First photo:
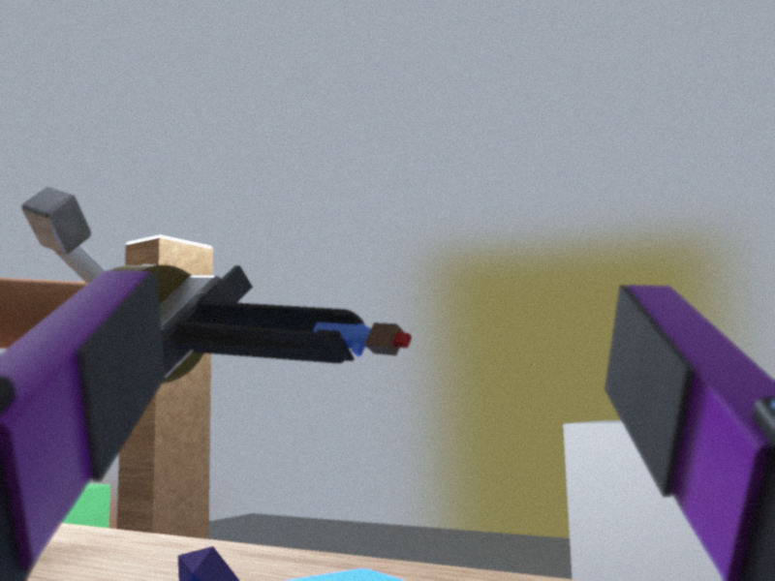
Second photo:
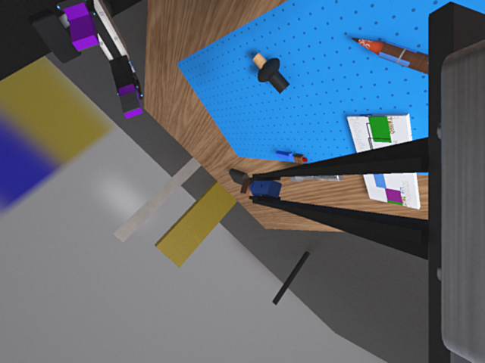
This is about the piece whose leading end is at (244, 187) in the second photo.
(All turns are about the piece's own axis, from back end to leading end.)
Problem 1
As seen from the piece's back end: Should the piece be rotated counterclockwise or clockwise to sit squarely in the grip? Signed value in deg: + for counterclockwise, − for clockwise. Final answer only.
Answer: 18
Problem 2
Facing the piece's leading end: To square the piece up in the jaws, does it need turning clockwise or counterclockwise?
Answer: clockwise
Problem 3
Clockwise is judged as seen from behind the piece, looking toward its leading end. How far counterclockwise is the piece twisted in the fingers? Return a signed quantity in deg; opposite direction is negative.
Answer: -18
